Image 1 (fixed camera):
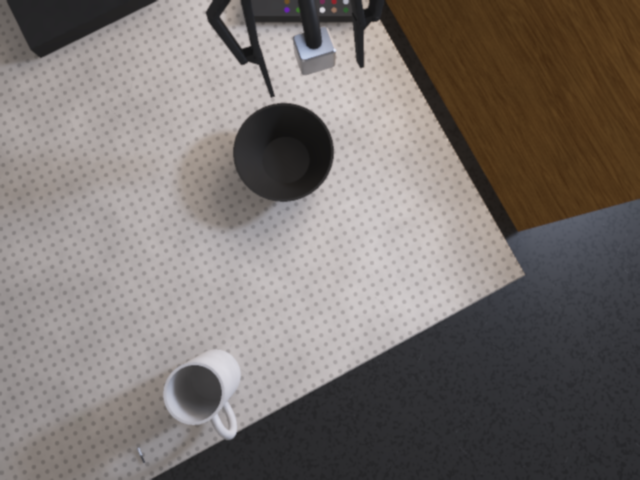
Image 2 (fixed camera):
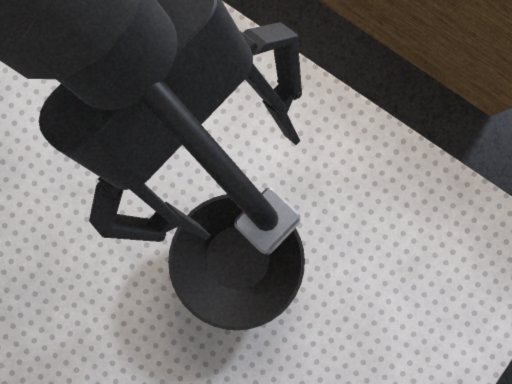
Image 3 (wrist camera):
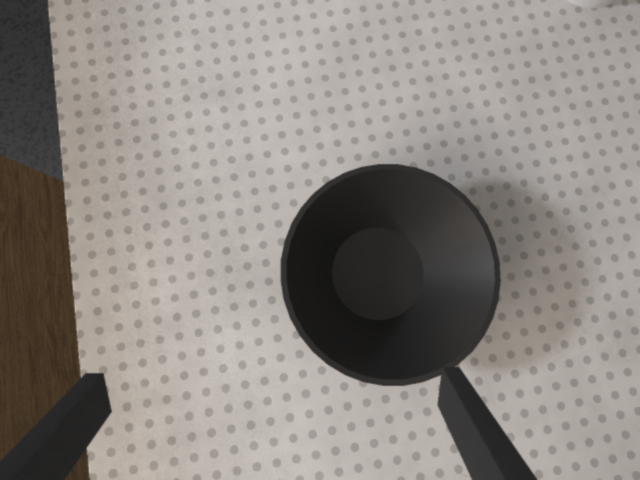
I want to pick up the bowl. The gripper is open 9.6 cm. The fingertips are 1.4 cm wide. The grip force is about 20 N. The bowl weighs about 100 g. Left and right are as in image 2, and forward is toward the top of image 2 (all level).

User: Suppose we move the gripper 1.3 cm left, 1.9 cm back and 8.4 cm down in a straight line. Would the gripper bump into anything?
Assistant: No.
